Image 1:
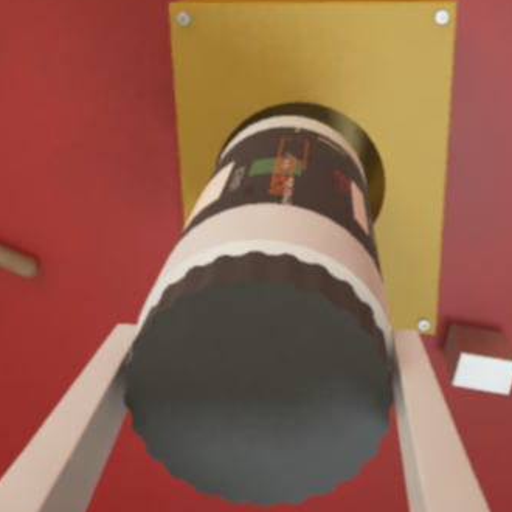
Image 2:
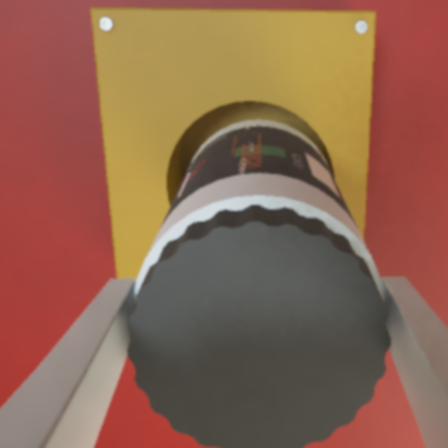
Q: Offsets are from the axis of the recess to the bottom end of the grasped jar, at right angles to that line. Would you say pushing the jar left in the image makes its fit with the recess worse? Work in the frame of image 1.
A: Yes
